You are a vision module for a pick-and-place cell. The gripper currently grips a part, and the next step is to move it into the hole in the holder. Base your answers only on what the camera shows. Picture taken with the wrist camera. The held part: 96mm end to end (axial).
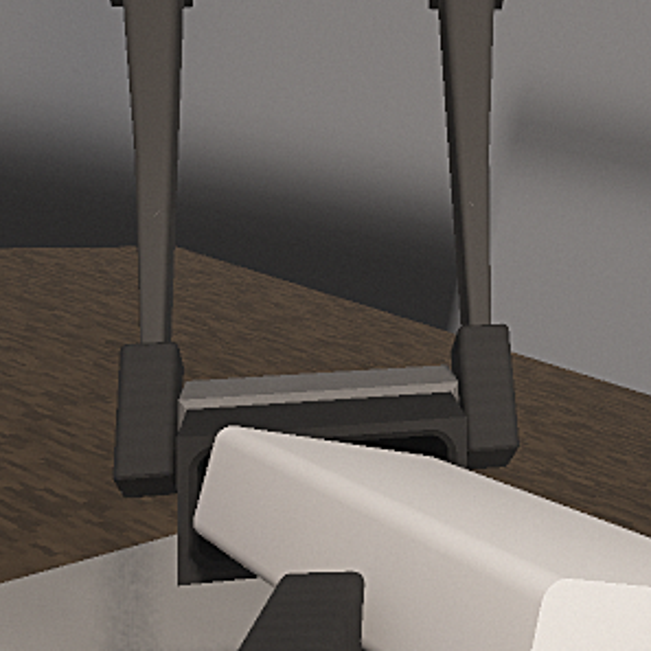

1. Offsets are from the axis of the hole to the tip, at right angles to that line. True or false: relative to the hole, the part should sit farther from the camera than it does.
True
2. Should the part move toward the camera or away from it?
away
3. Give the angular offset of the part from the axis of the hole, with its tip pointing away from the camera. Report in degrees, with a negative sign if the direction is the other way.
1.1
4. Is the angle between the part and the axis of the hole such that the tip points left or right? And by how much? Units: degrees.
Left, 20.7°
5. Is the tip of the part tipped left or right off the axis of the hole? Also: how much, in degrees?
Left, 20.7°
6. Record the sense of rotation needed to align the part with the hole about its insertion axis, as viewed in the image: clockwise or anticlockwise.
anticlockwise
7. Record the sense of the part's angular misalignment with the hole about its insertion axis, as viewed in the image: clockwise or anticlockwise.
clockwise
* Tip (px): [324, 494]
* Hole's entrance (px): [326, 498]
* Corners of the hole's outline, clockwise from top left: [196, 454], [449, 435], [450, 541], [196, 565]
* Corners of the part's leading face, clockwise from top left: [219, 423], [444, 458], [421, 559], [189, 534]
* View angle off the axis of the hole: 16.4°
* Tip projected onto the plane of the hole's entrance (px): [323, 478]
